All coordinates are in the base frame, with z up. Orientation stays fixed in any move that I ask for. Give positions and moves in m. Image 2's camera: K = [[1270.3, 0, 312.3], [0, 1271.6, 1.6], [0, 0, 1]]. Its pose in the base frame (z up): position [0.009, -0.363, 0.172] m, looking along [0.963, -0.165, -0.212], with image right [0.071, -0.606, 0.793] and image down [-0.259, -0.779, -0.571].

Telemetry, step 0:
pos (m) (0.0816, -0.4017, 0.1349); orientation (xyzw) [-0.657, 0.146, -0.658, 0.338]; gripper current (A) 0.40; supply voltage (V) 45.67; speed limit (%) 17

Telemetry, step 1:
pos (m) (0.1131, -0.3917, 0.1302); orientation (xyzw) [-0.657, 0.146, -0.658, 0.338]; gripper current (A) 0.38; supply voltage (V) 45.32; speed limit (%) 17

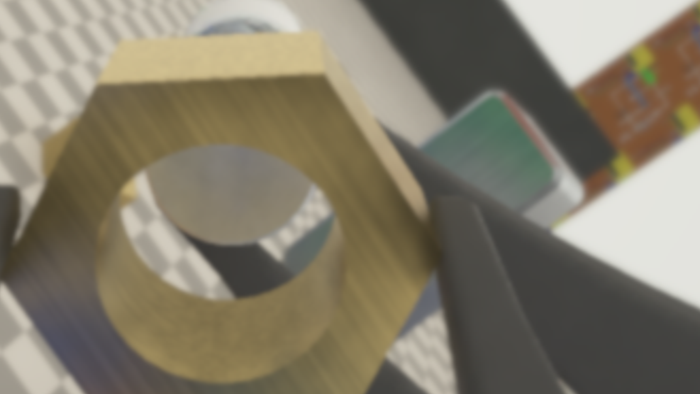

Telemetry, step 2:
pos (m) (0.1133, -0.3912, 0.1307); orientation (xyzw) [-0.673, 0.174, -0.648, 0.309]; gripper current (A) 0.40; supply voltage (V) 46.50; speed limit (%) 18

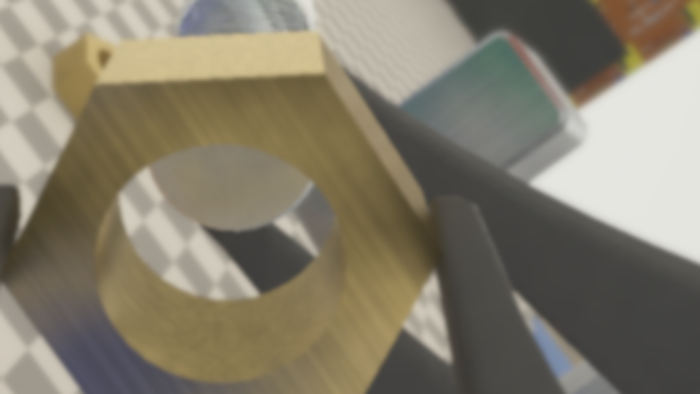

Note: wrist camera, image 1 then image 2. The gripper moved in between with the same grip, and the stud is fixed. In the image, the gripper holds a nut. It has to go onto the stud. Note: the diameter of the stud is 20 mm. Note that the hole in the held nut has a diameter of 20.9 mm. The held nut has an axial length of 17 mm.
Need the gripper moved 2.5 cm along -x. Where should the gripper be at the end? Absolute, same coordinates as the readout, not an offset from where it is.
(0.0883, -0.3912, 0.1307)
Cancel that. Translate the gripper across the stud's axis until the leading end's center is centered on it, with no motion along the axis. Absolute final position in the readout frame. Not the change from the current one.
(0.1133, -0.3910, 0.1309)
